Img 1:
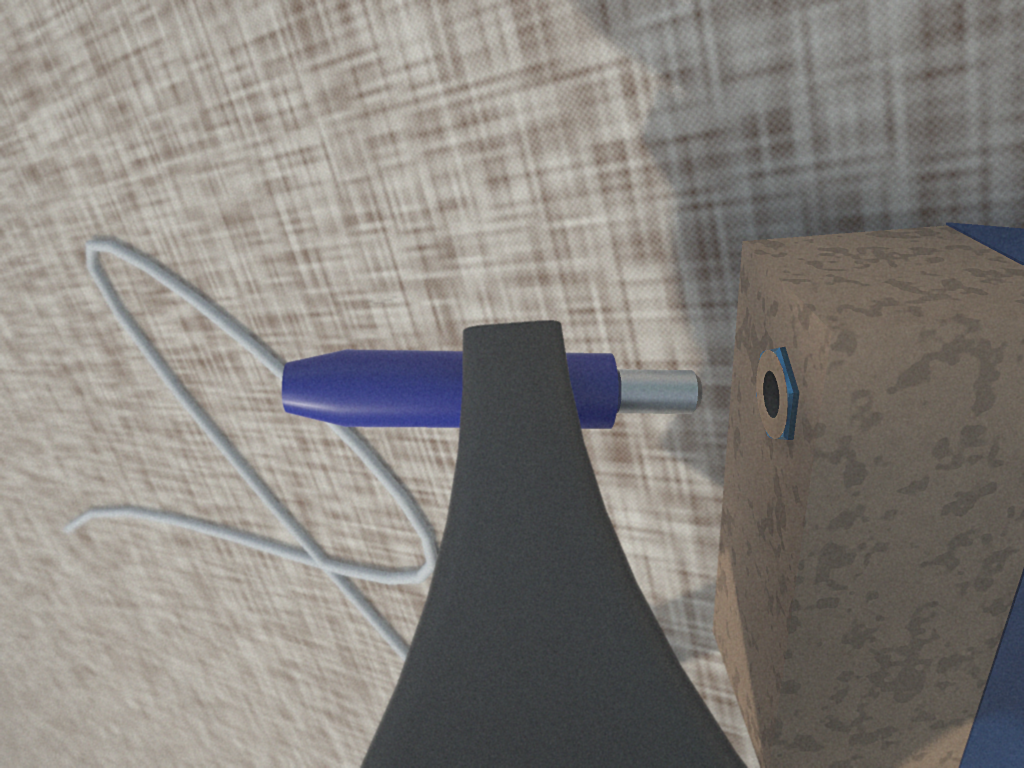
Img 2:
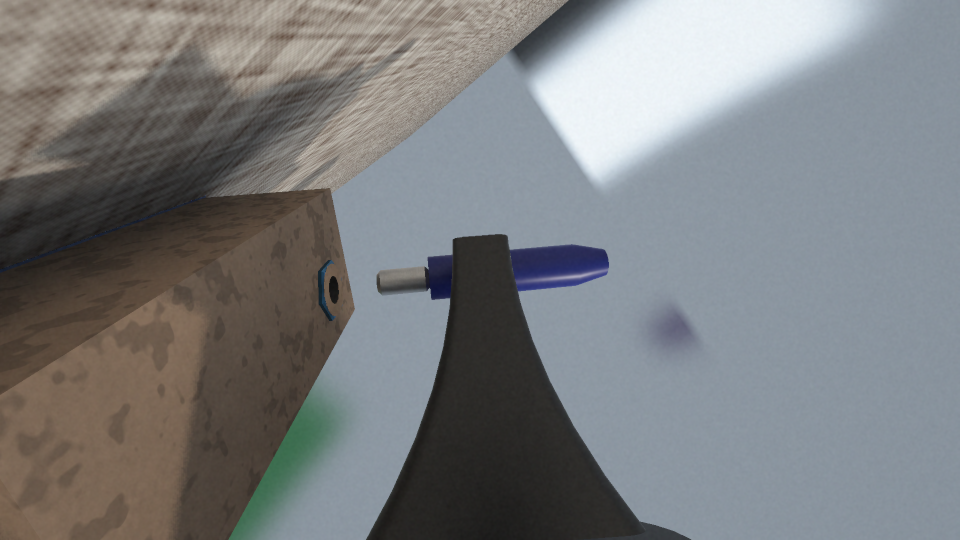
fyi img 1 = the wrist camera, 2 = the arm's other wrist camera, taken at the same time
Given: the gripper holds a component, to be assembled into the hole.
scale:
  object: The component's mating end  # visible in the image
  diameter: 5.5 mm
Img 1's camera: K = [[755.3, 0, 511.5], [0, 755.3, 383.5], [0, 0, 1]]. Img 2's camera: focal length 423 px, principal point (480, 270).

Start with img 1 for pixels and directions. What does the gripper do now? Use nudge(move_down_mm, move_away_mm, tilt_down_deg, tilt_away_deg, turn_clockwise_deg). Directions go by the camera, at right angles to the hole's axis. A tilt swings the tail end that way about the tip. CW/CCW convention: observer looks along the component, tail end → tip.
nudge(1.0, 0.1, 5, 5, 0)
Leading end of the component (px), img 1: (697, 392)
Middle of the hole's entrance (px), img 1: (771, 394)
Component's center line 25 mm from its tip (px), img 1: (497, 389)
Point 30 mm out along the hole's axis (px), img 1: (531, 412)
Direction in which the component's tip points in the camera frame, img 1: [1.00, 0.01, 0.07]
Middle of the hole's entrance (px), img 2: (333, 289)
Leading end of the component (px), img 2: (377, 283)
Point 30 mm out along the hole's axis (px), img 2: (475, 279)
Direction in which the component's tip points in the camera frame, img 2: [-0.99, 0.09, -0.11]
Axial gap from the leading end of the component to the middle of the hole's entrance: 9.2 mm
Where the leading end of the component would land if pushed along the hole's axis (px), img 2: (334, 286)
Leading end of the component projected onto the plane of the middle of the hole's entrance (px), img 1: (771, 386)
